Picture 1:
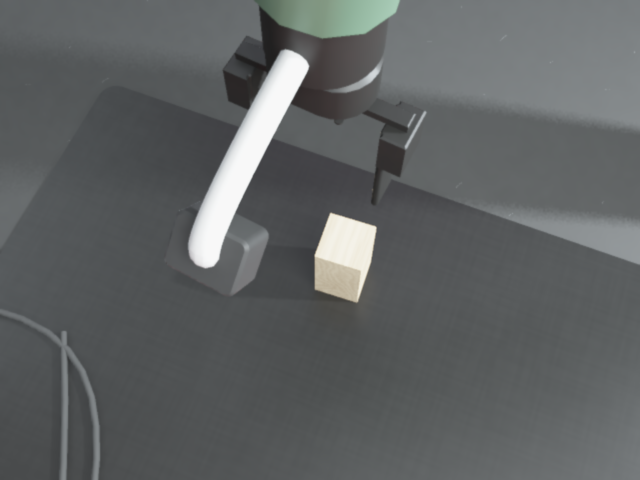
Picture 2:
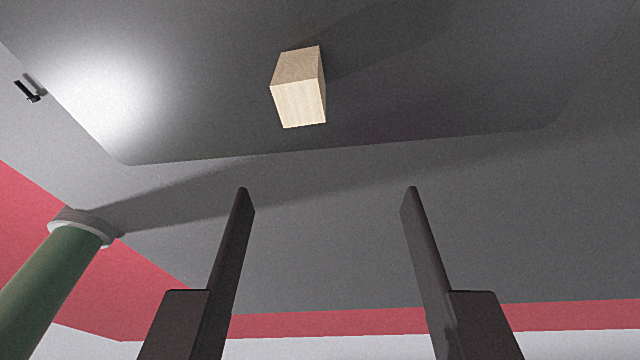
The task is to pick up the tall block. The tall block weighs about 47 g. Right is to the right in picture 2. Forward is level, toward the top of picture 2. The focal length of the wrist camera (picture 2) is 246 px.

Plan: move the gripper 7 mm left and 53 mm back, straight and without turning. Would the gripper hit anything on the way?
No
